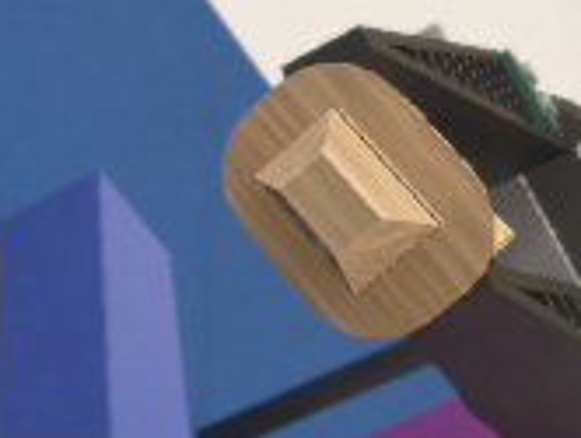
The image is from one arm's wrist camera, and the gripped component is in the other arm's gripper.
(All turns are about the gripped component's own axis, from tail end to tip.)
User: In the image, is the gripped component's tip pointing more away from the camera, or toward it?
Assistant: Toward
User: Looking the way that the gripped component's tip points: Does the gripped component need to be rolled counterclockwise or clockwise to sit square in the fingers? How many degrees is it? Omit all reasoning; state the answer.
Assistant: Counterclockwise, 14°
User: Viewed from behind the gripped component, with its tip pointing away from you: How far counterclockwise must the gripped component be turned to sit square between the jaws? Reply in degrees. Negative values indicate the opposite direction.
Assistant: 14
